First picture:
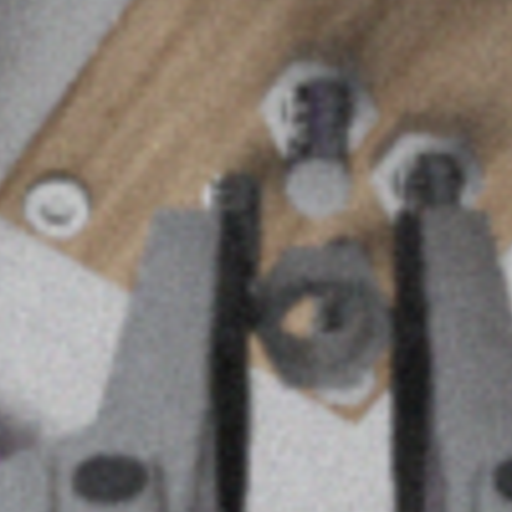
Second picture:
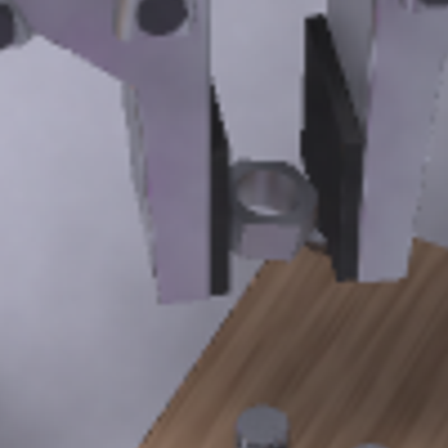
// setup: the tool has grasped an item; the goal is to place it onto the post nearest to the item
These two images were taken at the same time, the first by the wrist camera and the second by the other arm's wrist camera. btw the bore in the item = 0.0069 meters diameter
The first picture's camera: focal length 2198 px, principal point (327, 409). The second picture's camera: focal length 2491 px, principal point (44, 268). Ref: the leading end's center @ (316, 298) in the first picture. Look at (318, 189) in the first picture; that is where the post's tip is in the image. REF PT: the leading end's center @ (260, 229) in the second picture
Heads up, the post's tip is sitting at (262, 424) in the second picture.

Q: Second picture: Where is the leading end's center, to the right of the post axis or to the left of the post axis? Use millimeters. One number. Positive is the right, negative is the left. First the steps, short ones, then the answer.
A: Leading end at (260, 229), post at (262, 424)
Gap along the axis ≈ 25.1 mm
Pushed straight on, it lands at (255, 396)
Its miss has a component of 7.8 px to the left
Scale that way ≈ 9.23 px/mm
Offset = 7.8 / 9.23 = 0.8 mm
Answer: -0.8
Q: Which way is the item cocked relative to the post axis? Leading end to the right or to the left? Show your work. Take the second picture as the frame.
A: Leading end at (260, 229)
10 mm back along its center line: (276, 155)
If it were straight, that would be at (262, 156)
The difference has a component of 14.4 px to the right
At about 10.09 px/mm, that's 14.4 / 10.09 = 1.4 mm
Its back end leans asin(1.4 / 10) = 8° that way, so its leading end points to the left
Answer: left
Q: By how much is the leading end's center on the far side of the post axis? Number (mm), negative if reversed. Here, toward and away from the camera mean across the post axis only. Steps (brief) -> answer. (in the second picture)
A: The second picture: leading end at (260, 229), post at (262, 424)
The first picture: leading end at (316, 298), post at (318, 189)
Let g be the gap along the axis, d the offset away from the second picture's camera, and s the offset to the right in the second picture
s ≈ -0.8 mm
In the second picture it looks 19.9 mm out along the axis: 0.67 g + 0.74 d = 19.9
In the first picture it looks 8.3 mm out along the axis: 0.48 g - 0.86 d + 0.17 s = 8.3
Solving: g = 25.1 mm, d = 4.2 mm
Answer: 4.2
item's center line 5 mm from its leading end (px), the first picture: (326, 333)
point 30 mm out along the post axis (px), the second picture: (269, 221)
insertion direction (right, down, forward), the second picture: [0.04, 0.72, 0.69]
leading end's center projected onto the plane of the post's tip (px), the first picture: (317, 147)
